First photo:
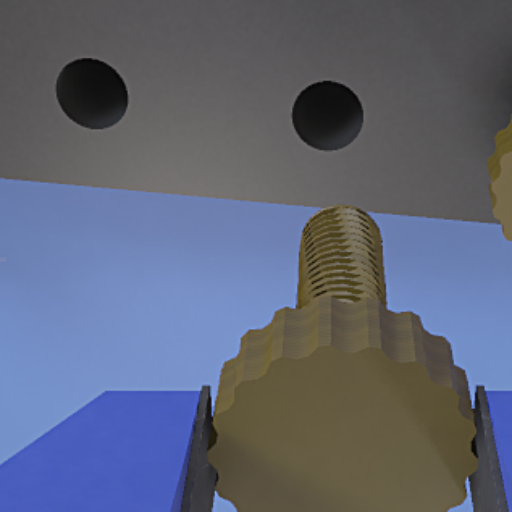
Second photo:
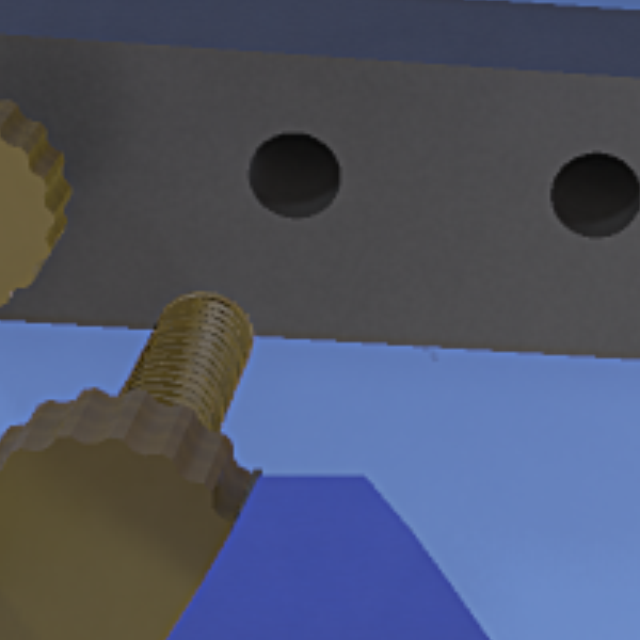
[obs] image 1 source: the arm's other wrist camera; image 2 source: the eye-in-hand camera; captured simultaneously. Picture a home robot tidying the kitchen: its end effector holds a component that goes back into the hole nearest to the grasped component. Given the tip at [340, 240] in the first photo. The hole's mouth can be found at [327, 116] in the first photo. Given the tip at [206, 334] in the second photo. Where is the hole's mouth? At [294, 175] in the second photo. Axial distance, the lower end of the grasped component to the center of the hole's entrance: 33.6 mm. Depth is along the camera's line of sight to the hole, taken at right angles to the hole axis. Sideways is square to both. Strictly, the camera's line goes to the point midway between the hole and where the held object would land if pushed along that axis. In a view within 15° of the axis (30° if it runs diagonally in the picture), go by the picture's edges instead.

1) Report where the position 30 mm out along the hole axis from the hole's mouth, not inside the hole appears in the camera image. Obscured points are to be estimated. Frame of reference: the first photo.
[316, 228]
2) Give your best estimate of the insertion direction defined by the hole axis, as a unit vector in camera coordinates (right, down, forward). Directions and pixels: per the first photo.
[0.03, -0.60, 0.80]
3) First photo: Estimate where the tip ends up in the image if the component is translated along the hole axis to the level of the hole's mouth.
[348, 112]
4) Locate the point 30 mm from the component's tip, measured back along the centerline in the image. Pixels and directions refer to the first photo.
[342, 423]
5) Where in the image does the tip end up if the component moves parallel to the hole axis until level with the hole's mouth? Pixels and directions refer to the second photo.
[268, 181]
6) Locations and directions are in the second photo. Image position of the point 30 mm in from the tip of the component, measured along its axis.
[112, 533]
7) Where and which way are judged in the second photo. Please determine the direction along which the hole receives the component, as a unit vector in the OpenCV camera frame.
[-0.03, -0.28, 0.96]
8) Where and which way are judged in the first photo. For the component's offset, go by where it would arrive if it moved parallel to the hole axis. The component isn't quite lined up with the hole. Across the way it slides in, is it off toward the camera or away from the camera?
toward
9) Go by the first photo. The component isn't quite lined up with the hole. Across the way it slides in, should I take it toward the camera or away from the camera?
away
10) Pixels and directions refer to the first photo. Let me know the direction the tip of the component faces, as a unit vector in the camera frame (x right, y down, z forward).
[0.00, -0.60, 0.80]
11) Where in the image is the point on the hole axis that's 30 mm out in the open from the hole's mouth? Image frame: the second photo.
[245, 308]
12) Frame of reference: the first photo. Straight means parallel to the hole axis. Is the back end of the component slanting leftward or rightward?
It slants rightward.
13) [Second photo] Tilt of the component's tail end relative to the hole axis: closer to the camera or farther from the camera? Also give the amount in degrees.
farther, 1 deg
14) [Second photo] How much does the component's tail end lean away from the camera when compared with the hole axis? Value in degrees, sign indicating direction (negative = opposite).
1
